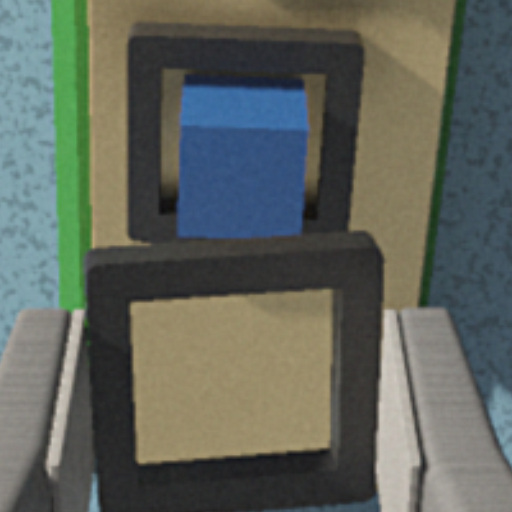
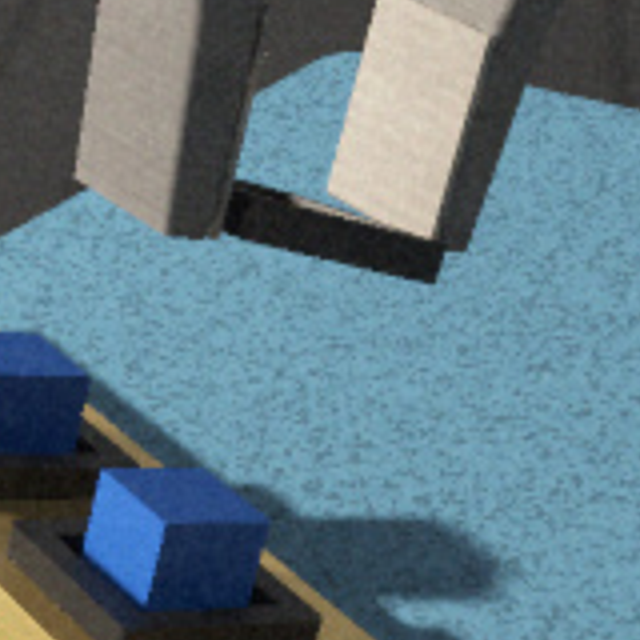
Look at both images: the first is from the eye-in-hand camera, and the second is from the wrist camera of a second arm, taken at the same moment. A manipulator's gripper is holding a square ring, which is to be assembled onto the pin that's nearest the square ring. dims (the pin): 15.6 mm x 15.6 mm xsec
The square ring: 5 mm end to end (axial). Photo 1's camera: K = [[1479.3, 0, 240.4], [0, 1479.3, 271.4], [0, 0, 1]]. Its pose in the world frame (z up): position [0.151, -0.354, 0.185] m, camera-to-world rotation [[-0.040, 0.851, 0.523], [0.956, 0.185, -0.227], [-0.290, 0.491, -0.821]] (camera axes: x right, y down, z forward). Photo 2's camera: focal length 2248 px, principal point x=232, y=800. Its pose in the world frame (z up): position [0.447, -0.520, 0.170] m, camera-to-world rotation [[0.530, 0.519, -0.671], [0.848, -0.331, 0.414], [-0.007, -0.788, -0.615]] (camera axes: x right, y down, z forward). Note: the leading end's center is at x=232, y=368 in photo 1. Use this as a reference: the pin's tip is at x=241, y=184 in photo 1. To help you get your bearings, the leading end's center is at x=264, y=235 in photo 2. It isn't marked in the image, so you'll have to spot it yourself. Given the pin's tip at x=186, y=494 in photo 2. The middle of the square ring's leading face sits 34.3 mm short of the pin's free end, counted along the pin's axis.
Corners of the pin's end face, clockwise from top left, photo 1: x=180, y=125, x=308, y=130, x=300, y=240, x=177, y=236
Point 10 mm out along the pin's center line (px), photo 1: x=241, y=224
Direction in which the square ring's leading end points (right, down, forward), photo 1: [-0.14, -0.40, 0.91]
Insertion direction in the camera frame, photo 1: [0.00, -0.52, 0.85]
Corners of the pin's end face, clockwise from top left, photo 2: x=101, y=468, x=204, y=468, x=270, y=521, x=165, y=523
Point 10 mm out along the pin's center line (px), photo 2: x=204, y=419
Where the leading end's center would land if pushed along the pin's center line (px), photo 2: x=195, y=507
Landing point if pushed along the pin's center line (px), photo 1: x=233, y=209
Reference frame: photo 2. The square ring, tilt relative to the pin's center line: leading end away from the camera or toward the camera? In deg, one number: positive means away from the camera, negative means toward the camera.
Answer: -11
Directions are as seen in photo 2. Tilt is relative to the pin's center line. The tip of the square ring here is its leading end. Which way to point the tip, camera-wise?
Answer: Away from the camera.
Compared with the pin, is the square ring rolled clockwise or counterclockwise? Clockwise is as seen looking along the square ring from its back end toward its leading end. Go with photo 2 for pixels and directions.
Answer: Counterclockwise
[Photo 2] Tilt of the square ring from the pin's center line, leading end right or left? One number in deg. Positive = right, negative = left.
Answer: -1
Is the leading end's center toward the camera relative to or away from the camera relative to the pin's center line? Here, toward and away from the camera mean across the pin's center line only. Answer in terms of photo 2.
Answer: Toward
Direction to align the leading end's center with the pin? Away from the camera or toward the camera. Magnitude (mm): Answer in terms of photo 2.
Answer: Away, 3.4 mm
